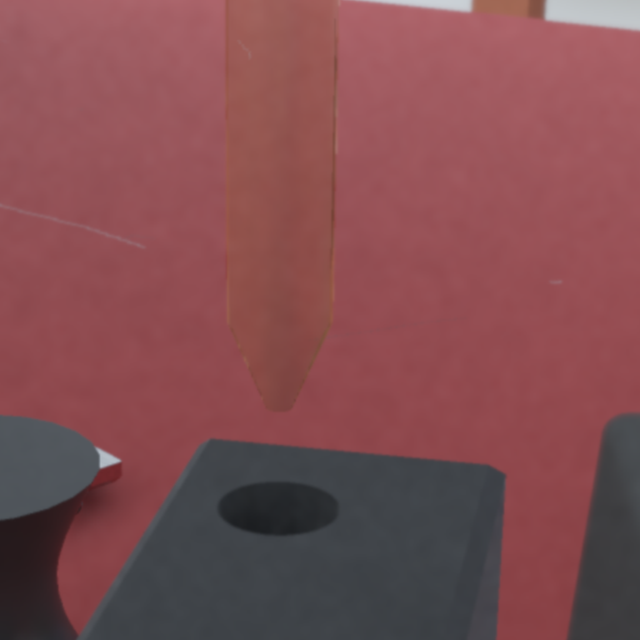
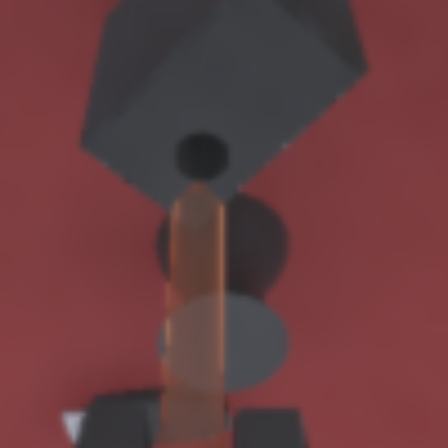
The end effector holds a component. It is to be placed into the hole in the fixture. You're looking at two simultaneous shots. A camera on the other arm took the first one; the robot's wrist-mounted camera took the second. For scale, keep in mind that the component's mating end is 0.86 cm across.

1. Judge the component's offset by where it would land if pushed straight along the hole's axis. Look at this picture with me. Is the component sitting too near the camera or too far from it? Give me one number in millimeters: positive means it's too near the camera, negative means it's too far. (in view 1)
-0.8 mm
